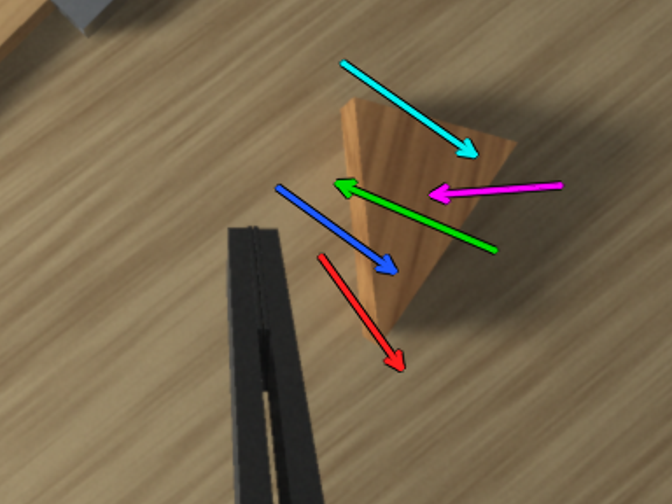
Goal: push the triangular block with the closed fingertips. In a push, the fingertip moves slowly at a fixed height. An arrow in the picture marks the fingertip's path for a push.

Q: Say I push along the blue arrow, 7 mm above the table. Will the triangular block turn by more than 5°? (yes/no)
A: yes
